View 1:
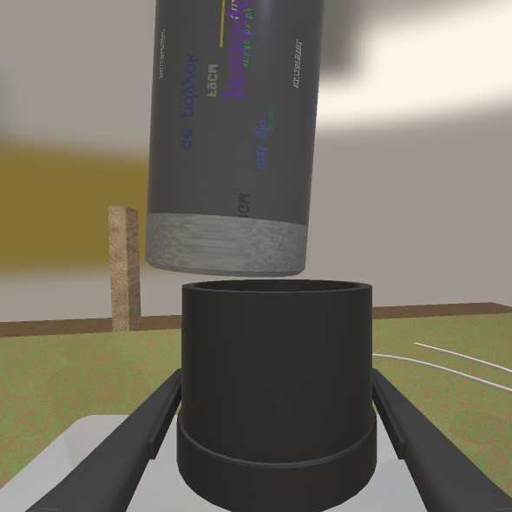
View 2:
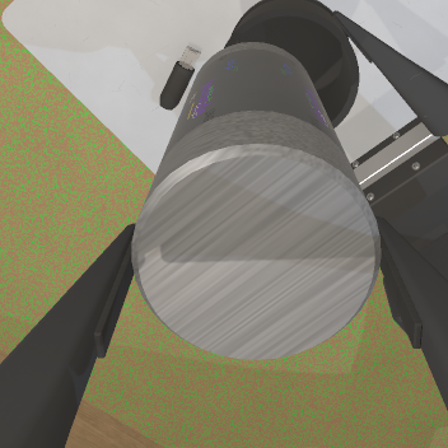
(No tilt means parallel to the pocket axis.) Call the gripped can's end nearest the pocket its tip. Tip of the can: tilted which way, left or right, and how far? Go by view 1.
4° to the left
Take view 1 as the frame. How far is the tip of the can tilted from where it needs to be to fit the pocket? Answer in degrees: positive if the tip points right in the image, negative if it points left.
-4°
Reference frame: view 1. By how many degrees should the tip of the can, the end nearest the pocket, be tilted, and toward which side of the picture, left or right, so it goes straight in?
4° to the right
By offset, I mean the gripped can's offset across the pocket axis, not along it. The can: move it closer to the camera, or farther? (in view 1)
Closer
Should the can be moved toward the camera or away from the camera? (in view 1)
toward the camera
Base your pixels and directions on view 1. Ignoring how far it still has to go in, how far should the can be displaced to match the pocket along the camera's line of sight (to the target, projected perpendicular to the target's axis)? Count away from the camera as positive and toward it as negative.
-5 mm
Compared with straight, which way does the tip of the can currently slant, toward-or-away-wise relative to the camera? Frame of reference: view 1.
Away from the camera
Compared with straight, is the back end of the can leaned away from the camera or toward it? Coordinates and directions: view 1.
Toward the camera
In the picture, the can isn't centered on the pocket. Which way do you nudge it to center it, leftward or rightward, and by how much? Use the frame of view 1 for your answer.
Rightward, 19 mm
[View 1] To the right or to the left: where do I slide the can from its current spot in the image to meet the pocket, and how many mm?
To the right, 19 mm
